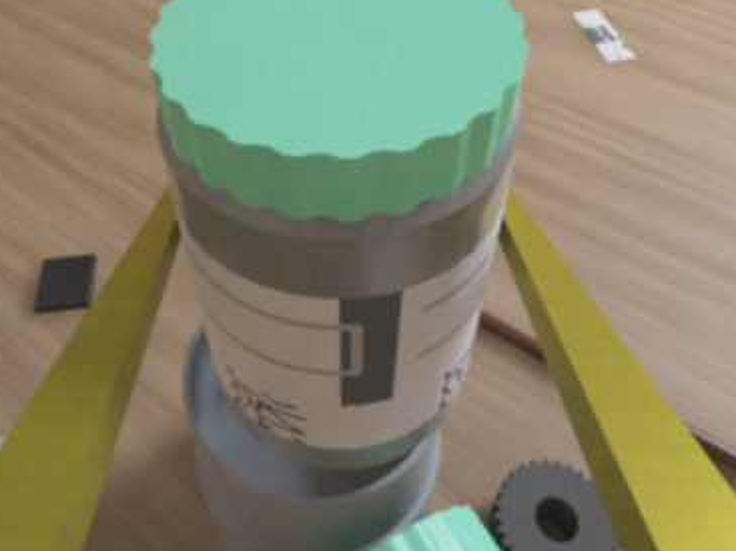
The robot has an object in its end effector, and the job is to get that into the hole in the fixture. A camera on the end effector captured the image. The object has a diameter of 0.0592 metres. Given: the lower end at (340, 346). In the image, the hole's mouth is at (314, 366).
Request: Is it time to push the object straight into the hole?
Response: Not yet. Shift the object 7 mm left. Then slide it straight in.
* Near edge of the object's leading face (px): (345, 463)
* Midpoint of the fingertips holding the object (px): (337, 176)
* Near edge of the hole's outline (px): (315, 498)
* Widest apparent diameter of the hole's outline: 251 px
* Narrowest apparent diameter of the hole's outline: 232 px
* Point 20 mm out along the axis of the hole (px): (311, 323)
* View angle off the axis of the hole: 28°
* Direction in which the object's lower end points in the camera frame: [0.02, 0.72, 0.69]
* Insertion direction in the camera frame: [0.02, 0.72, 0.70]
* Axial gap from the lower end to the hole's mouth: 10 mm
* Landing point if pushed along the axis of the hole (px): (340, 366)
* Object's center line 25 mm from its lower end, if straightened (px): (340, 285)
